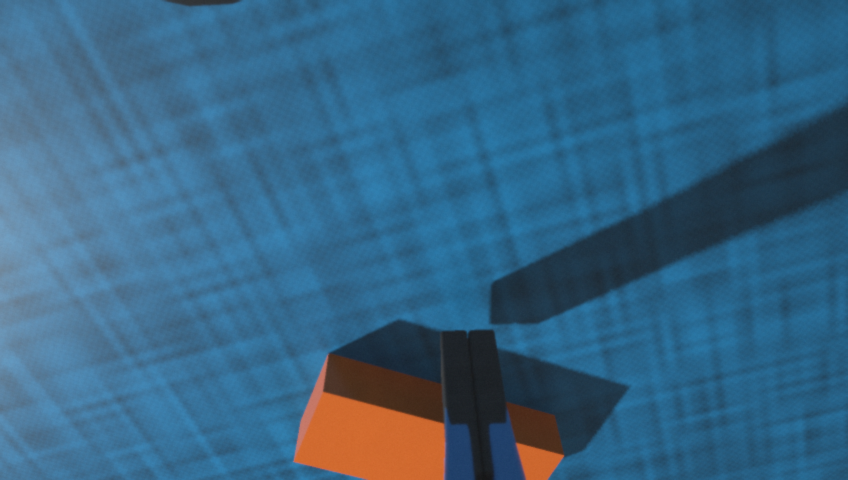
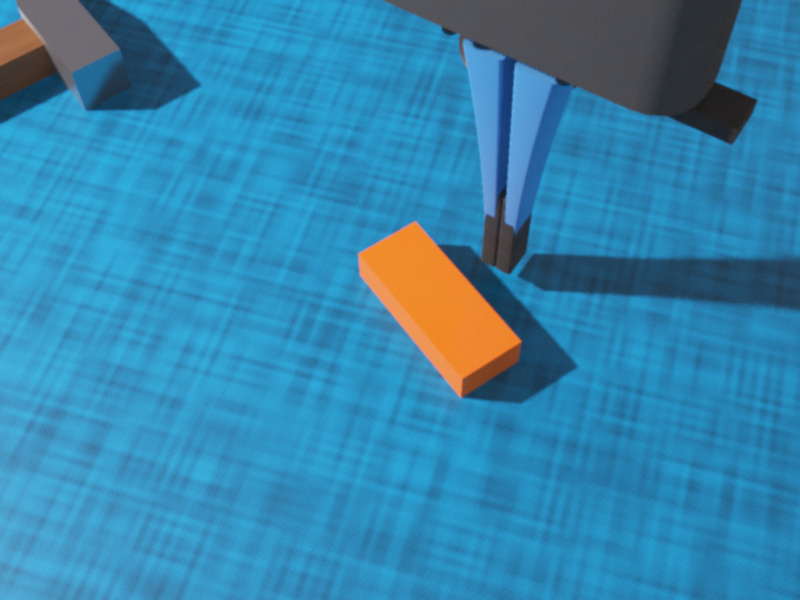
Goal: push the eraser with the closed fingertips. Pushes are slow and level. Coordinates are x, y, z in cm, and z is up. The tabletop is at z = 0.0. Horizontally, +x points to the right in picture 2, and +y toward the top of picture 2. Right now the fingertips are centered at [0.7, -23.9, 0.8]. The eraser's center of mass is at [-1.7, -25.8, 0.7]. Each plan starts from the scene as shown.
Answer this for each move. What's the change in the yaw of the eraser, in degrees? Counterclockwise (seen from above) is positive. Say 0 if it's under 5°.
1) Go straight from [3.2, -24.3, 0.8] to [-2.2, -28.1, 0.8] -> -53
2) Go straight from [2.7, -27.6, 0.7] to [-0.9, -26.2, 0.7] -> -25
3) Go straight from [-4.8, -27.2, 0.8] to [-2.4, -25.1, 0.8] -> -27
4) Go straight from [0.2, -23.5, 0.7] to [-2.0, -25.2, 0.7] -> 27
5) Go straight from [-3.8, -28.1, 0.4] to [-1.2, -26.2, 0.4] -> 29
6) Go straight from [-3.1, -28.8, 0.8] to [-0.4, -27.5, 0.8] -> 30
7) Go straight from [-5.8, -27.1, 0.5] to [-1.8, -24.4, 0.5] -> -42
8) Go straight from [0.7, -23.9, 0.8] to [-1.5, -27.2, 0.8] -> -37
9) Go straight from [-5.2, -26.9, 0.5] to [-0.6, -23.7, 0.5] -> -58
